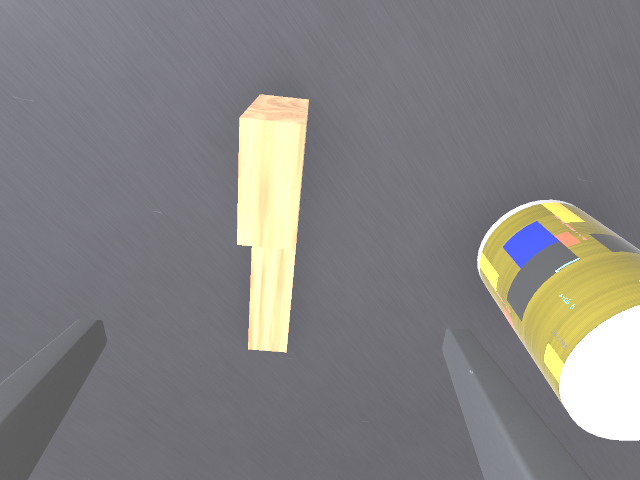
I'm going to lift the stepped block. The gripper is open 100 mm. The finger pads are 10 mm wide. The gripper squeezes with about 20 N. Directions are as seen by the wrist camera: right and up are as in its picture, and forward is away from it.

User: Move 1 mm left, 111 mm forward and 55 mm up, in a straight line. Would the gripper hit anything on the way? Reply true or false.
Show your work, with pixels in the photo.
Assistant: Path of the gripper's tip: (275, 334) to (295, 191)
Height above the table: 141 mm to 17 mm
Nothing is in the way.
Answer: false

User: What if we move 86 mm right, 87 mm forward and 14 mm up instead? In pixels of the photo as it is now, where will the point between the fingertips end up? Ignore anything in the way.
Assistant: (465, 268)

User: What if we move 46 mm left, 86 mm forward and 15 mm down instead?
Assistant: (201, 327)

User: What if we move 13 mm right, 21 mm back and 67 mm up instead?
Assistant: (320, 80)

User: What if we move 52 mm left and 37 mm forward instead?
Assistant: (149, 312)

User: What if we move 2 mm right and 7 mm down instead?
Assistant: (282, 359)

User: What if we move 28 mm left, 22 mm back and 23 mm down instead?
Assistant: (153, 449)
